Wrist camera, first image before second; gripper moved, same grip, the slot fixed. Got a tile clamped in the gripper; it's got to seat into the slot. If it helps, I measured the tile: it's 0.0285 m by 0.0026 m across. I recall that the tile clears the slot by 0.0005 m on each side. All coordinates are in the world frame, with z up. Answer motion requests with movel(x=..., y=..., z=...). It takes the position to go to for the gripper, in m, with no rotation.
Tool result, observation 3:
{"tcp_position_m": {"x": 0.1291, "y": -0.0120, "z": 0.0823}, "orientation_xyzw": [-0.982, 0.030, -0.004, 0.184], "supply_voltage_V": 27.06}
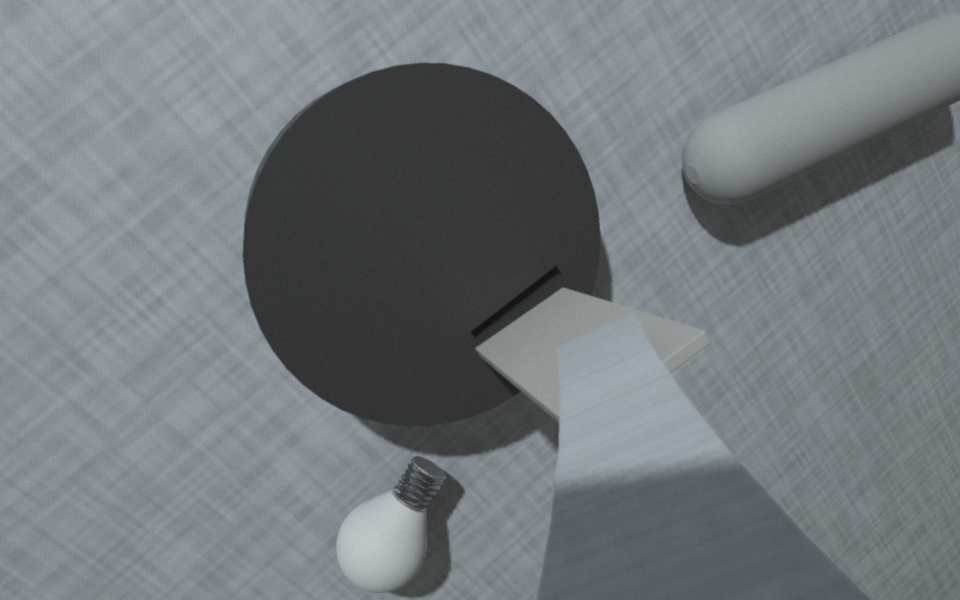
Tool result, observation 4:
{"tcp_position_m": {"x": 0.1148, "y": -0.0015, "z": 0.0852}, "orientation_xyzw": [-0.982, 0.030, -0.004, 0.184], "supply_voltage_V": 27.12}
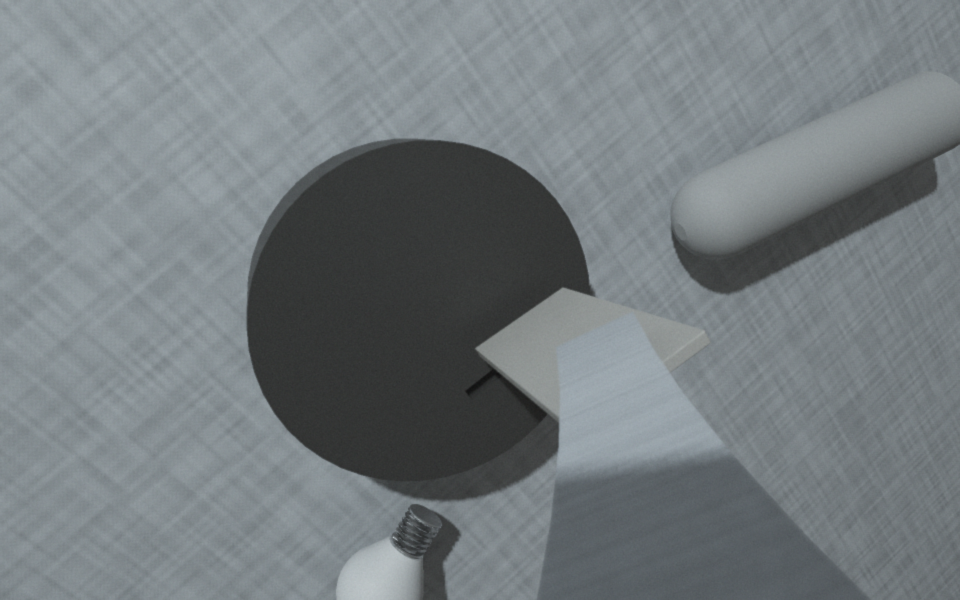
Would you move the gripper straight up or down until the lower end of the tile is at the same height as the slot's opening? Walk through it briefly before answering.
Now at {"x": 0.1148, "y": -0.0015, "z": 0.0852}
Move by {"x": 0.0000, "y": 0.0000, "z": -0.0075}
x: 0.1148 + 0.0000 = 0.1148
y: -0.0015 + 0.0000 = -0.0015
z: 0.0852 - 0.0075 = 0.0777
Answer: movel(x=0.1148, y=-0.0015, z=0.0777)
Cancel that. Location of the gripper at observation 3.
{"x": 0.1291, "y": -0.0120, "z": 0.0823}
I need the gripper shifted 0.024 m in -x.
movel(x=0.0908, y=-0.0015, z=0.0852)
